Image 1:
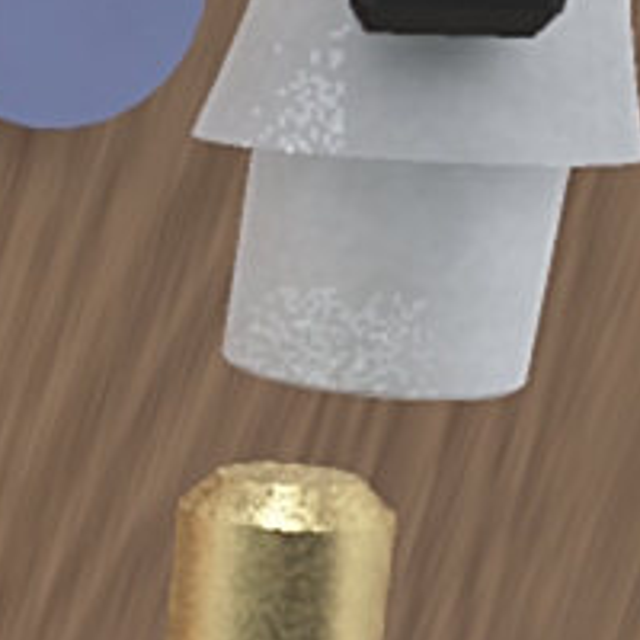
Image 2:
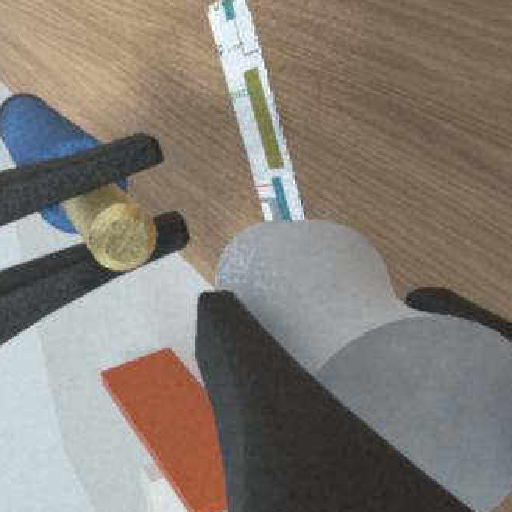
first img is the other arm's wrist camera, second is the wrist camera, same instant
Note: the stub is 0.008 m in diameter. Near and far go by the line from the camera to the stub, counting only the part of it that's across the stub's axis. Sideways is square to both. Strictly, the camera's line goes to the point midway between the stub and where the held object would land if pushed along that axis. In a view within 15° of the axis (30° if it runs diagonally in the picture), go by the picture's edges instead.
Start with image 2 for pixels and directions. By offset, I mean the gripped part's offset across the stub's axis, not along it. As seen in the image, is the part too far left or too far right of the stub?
Too far right
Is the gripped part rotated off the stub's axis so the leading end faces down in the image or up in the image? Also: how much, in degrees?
Up, 3°
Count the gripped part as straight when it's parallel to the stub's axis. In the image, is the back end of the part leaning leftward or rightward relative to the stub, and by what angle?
Leftward, 4°
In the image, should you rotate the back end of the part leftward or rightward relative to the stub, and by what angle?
Rightward, 4°
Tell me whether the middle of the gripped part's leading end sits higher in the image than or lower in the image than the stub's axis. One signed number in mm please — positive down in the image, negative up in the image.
3.8
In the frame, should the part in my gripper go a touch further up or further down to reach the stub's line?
up
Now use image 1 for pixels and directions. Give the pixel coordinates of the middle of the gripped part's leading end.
(368, 370)
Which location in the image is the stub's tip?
(288, 474)
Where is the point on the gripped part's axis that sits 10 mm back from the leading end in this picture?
(406, 153)
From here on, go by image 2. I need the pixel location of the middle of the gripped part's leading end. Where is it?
(271, 273)
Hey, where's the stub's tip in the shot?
(125, 240)
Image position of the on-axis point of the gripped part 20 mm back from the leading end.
(334, 343)
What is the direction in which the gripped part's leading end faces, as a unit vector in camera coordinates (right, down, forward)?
[-0.02, -0.29, 0.96]
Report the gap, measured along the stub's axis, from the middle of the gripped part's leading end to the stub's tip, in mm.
2.3 mm
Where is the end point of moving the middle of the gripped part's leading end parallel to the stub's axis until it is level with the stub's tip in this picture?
(264, 268)
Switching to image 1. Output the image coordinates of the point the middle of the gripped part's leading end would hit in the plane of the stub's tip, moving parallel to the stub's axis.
(362, 419)
